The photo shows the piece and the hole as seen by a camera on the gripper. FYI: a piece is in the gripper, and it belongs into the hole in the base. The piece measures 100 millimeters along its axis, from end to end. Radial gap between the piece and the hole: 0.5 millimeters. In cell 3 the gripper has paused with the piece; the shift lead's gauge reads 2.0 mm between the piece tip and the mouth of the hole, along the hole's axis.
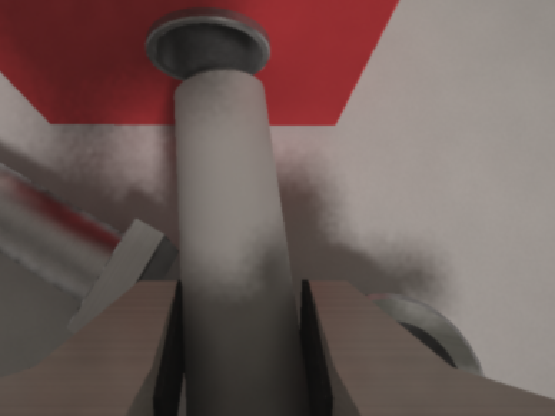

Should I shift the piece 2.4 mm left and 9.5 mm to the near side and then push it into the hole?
Not yet. Tilt the piece's back end 6 degrees left and 3 degrees to the far side, pivoting on its tip. Then make that move, and slide it straight in.
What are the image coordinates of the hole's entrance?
[208, 56]
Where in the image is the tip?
[218, 87]
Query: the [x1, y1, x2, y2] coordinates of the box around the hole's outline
[156, 25, 259, 80]
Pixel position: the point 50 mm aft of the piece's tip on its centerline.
[242, 342]
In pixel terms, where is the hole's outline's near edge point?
[208, 25]
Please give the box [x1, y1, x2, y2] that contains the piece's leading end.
[183, 67, 253, 104]
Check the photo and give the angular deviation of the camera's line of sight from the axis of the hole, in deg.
58 degrees
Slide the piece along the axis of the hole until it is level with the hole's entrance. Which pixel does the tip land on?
[219, 79]
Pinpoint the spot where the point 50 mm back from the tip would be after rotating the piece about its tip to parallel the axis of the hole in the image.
[212, 343]
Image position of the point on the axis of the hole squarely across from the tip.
[208, 64]
